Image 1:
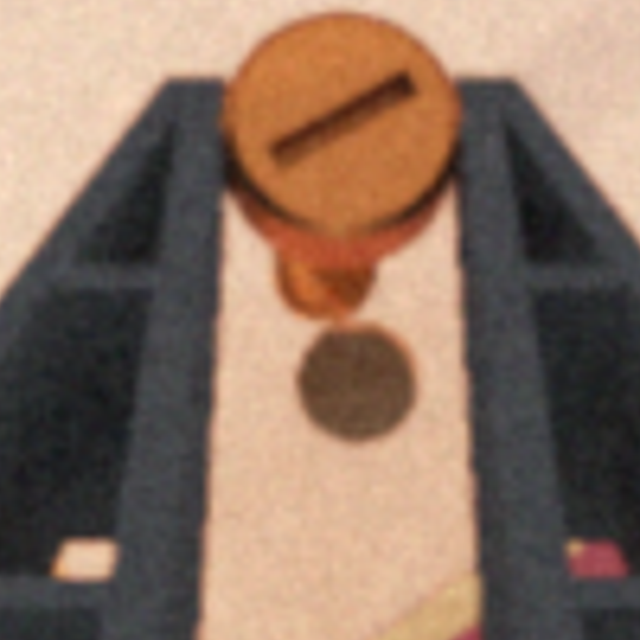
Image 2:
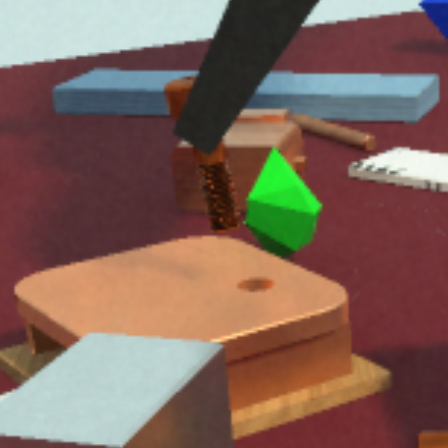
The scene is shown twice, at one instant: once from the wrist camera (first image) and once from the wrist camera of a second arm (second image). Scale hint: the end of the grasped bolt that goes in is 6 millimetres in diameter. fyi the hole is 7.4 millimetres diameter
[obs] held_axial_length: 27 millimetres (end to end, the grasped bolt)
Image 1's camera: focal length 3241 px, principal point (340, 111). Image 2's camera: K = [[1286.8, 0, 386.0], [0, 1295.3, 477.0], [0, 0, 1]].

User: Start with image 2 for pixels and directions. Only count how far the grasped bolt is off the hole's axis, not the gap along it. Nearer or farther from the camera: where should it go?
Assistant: farther
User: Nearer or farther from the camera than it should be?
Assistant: nearer
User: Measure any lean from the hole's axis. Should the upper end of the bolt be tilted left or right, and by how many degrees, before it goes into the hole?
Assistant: Right, 7 degrees
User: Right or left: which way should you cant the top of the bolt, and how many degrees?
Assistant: Right, 7 degrees
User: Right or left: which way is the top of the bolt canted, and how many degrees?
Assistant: Left, 7 degrees
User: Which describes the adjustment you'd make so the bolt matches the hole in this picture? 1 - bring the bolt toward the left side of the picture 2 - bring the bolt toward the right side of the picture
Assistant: 2
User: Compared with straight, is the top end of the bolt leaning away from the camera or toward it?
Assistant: Away
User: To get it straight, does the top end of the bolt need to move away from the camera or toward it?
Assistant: Toward
